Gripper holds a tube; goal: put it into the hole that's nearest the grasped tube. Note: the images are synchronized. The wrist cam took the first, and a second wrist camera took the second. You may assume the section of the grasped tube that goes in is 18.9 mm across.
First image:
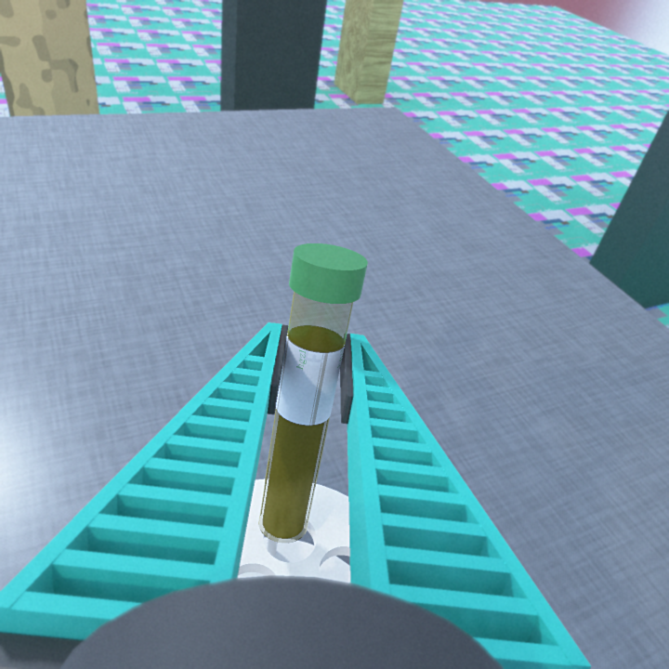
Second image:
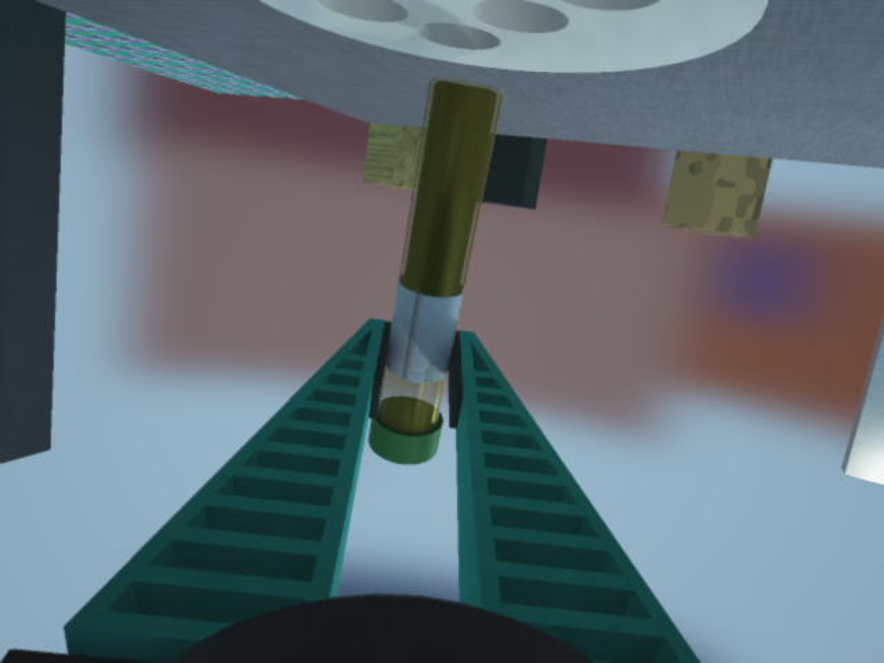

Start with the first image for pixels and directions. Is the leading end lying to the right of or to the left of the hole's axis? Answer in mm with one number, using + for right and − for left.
-3.6

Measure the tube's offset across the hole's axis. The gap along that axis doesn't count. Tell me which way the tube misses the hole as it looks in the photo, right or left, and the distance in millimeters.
Left, 3.6 millimeters

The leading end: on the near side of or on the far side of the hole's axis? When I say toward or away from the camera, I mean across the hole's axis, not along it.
near side

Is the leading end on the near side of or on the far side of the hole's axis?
near side

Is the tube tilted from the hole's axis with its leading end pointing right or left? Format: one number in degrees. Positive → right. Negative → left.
-1

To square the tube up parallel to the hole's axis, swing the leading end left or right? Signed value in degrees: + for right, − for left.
1

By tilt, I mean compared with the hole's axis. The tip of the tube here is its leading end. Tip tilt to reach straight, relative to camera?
15° away from the camera.

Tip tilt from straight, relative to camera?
15° toward the camera.
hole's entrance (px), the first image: (290, 537)
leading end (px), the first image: (282, 526)
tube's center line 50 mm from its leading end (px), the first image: (301, 419)
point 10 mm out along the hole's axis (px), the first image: (292, 523)
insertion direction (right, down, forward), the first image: [-0.14, 0.75, 0.65]
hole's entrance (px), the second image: (458, 36)
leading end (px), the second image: (467, 82)
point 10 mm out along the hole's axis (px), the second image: (452, 78)
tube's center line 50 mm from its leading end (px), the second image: (434, 269)
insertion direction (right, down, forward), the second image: [0.14, -0.97, -0.18]
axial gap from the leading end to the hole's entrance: 10.8 mm
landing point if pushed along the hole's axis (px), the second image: (473, 37)
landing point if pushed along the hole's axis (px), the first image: (280, 540)
